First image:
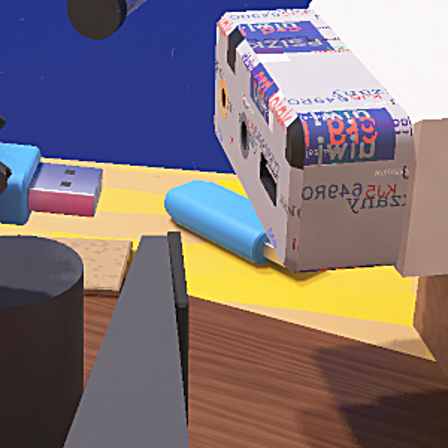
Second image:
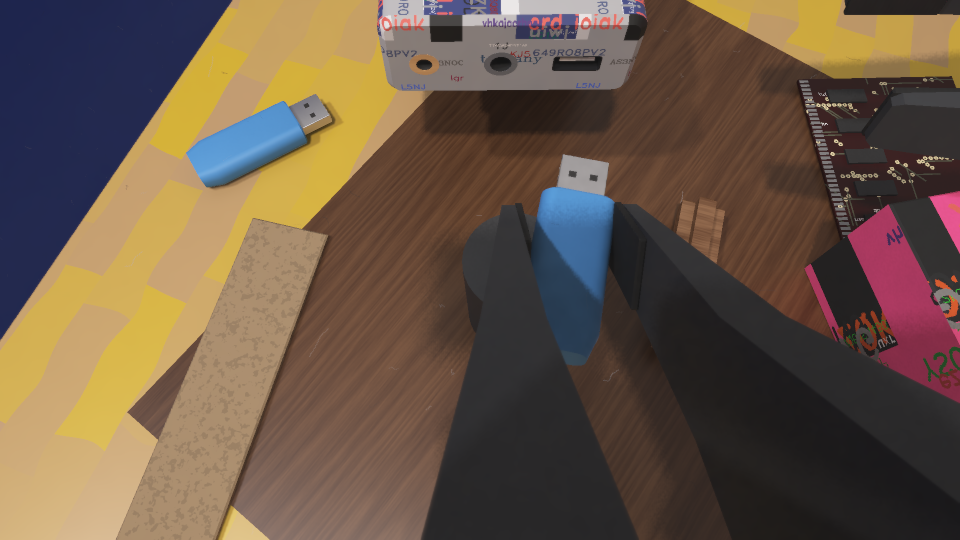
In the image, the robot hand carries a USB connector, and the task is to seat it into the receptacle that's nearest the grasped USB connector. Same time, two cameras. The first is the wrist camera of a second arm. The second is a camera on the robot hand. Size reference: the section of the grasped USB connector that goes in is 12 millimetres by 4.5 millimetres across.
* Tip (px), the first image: [98, 192]
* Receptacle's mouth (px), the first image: [268, 178]
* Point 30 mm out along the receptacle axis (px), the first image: [105, 189]
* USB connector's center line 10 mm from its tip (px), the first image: [43, 187]
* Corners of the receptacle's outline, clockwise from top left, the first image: [261, 152], [277, 179], [275, 206], [260, 177]
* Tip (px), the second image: [584, 163]
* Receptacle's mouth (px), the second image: [576, 63]
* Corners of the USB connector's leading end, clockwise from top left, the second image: [562, 153], [609, 162], [606, 172], [560, 164]
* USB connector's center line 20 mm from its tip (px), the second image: [573, 229]
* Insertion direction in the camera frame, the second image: [-0.02, -0.93, 0.38]
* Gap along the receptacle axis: 31.3 mm
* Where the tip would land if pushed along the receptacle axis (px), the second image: [575, 65]
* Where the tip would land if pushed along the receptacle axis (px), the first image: [267, 181]
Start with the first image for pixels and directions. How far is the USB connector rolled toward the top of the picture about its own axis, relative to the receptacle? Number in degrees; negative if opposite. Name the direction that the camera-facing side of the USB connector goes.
0
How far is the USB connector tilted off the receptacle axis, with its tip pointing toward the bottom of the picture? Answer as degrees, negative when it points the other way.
+10
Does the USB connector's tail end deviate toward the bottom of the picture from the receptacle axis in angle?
No
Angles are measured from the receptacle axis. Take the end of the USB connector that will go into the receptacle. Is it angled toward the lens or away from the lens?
Toward the lens
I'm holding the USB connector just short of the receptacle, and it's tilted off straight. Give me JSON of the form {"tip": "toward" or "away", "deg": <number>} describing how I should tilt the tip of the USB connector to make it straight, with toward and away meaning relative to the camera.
{"tip": "away", "deg": 10}
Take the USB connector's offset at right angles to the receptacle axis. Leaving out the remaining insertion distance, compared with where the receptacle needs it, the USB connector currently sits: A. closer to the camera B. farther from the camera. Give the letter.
B
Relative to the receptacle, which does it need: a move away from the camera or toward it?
toward
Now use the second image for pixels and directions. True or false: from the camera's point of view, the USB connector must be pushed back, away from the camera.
False
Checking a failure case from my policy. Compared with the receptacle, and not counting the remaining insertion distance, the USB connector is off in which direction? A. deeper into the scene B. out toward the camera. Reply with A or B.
A
